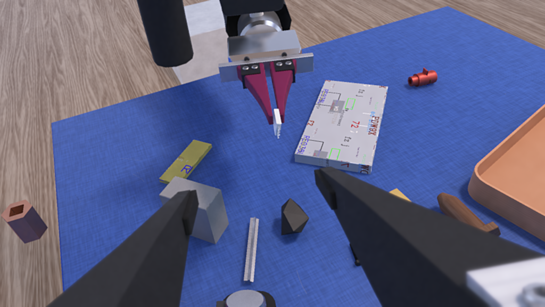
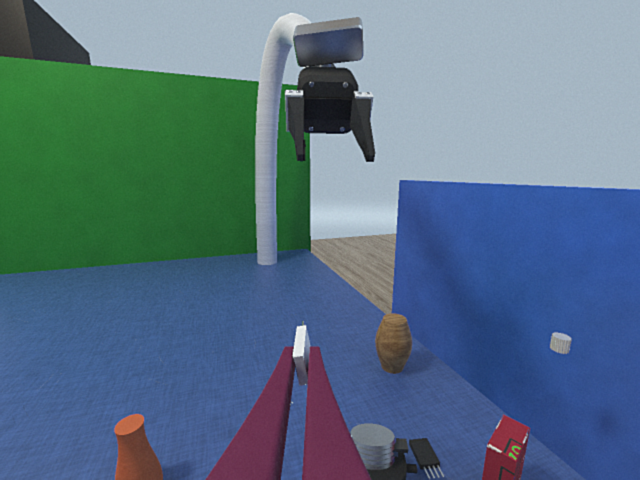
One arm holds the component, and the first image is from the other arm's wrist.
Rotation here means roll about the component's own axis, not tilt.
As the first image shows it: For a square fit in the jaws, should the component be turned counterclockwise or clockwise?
Counterclockwise
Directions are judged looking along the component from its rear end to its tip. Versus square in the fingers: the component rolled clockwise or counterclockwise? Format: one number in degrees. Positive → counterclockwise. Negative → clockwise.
10
